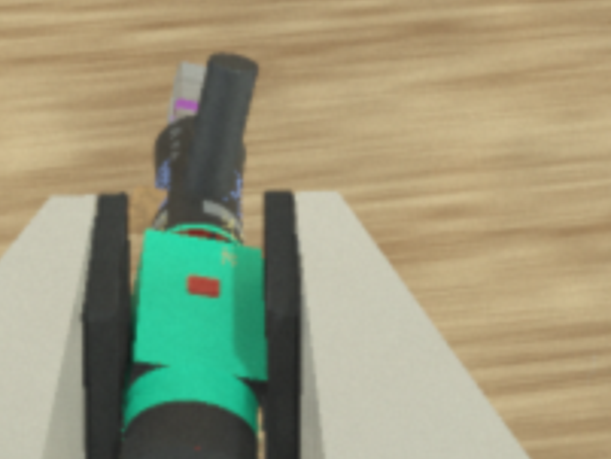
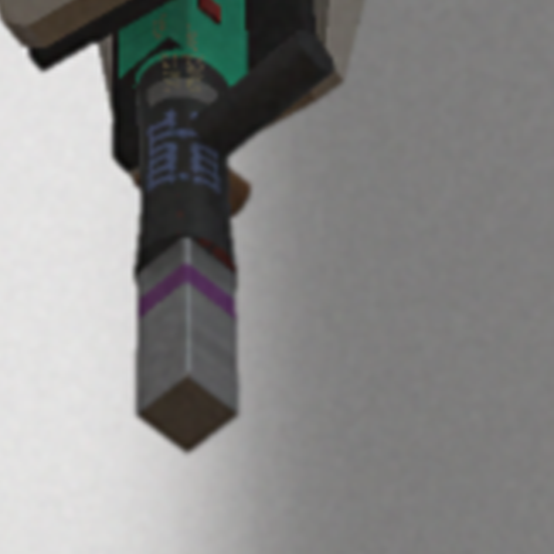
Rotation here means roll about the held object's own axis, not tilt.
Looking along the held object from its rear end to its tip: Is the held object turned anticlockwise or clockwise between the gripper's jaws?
clockwise
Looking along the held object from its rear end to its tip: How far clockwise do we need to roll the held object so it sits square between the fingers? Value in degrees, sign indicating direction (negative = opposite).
-12
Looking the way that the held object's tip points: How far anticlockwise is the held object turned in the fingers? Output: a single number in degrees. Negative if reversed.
-12
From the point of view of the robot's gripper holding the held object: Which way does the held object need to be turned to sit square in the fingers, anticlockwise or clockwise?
anticlockwise
